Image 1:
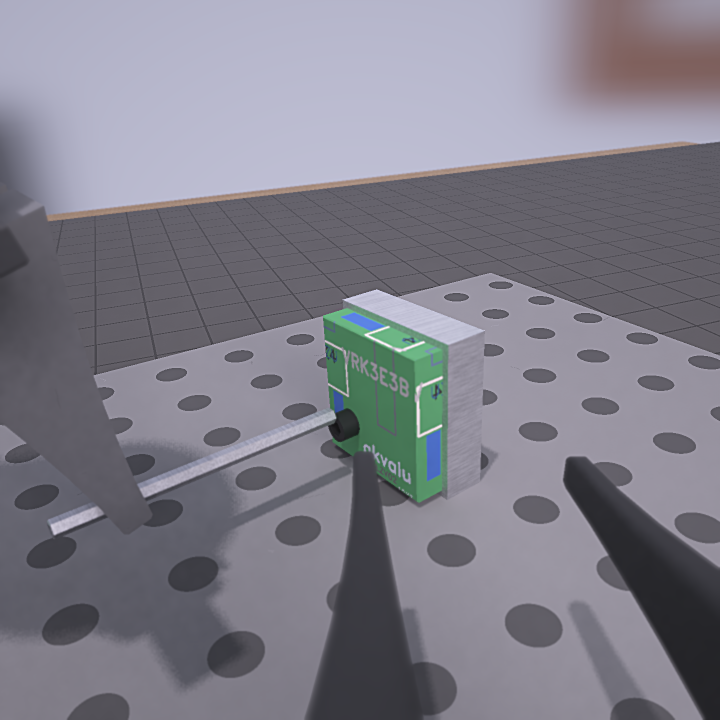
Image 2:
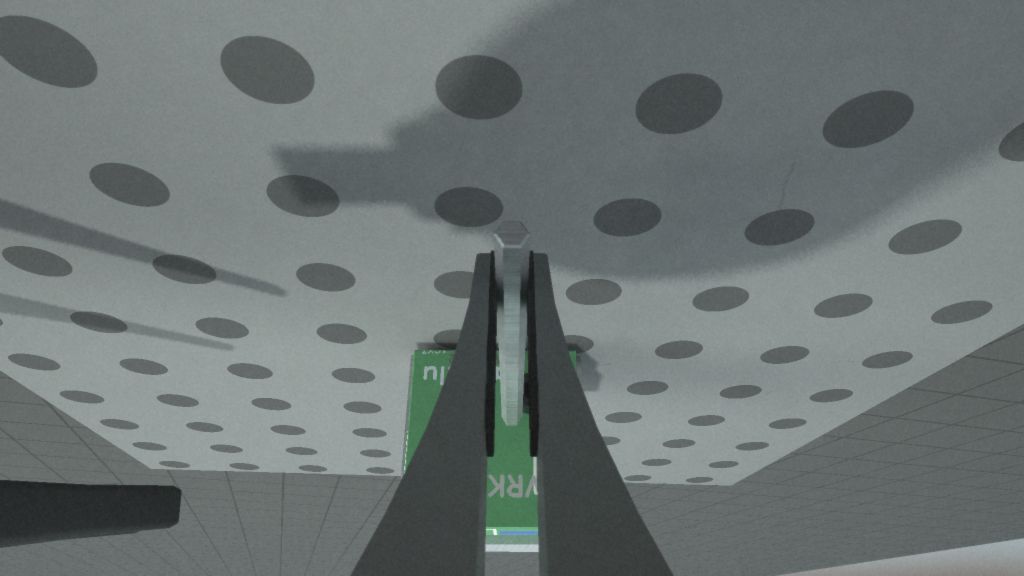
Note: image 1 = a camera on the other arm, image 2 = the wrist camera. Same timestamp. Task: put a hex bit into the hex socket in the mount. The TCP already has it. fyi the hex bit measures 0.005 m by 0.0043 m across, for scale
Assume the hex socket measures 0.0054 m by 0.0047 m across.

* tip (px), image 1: (332, 414)
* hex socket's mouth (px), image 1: (335, 428)
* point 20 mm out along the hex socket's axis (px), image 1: (281, 451)
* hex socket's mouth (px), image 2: (532, 389)
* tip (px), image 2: (512, 417)
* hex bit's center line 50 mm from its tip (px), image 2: (512, 330)
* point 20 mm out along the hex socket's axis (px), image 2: (534, 359)
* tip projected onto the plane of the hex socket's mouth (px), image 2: (512, 422)
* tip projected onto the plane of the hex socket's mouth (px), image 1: (343, 410)
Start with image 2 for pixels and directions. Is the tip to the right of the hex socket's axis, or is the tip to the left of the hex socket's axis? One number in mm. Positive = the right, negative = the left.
-4.7
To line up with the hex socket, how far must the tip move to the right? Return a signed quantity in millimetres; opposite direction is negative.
+4.7
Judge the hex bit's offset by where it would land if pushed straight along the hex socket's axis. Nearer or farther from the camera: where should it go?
farther
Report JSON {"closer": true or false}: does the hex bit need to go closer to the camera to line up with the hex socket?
{"closer": false}
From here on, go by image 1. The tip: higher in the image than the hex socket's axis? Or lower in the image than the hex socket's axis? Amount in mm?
higher, 4.2 mm
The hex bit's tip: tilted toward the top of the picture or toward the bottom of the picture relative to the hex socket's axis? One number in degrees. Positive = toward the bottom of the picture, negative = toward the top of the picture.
0.0
